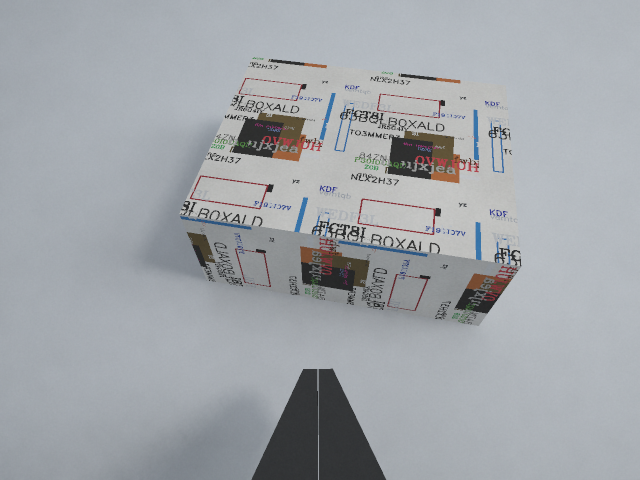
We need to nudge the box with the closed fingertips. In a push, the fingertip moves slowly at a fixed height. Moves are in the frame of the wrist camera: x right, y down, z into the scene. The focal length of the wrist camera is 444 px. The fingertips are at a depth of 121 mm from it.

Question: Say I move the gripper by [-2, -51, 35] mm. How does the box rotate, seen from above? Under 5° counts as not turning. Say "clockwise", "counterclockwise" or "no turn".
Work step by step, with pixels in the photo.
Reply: The push goes from [318, 391] to [313, 214].
In the photo, it goes mostly up.
The center of mass is at [357, 181]. Projected to the push's height, it's at [359, 164].
The push's line passes left of the center of mass.
Pushing up, left of the center of mass, turns it clockwise.
Answer: clockwise

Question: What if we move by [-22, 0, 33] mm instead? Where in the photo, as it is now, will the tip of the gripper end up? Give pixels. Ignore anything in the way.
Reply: [255, 359]

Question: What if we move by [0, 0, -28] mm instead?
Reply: [317, 437]

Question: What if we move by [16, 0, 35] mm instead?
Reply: [362, 358]

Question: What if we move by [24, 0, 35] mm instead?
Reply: [385, 357]

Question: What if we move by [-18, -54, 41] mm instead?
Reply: [269, 206]

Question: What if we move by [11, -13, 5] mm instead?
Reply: [356, 338]

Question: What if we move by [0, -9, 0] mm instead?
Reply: [318, 359]

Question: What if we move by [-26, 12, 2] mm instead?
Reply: [222, 433]
